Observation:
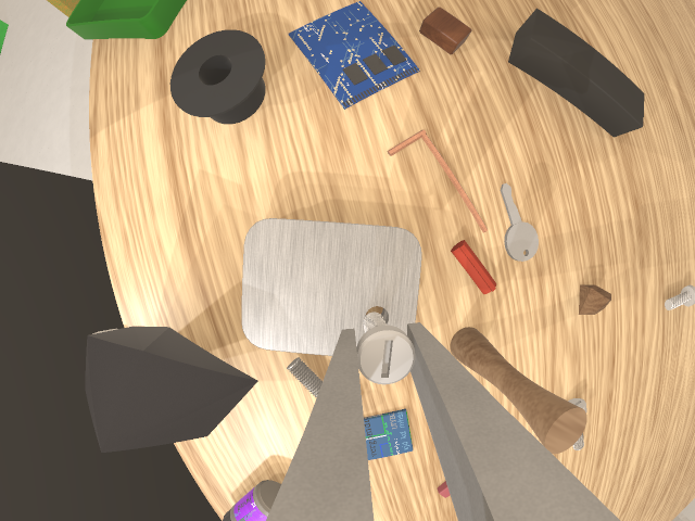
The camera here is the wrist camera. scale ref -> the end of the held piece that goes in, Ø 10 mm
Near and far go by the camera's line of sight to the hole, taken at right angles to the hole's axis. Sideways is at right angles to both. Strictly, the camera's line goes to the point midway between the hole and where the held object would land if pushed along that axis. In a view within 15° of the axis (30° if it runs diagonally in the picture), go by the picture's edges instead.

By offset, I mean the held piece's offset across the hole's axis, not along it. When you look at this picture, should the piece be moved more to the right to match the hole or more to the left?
right
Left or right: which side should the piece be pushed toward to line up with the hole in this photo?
right
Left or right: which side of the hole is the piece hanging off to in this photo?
left
